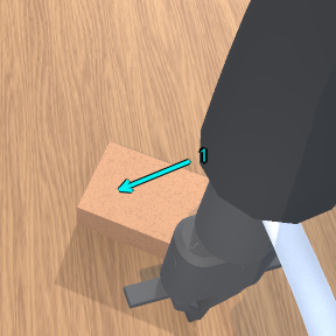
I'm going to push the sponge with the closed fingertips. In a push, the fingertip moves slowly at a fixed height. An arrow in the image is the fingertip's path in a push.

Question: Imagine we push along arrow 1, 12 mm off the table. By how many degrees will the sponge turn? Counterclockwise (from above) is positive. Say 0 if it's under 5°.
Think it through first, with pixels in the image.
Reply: The push goes from (188, 161) to (120, 189).
In the image, it goes mostly left.
The center of mass is at (152, 205).
The push's line passes above the center of mass.
Pushing left, above the center of mass, turns it counterclockwise.
Answer: 32
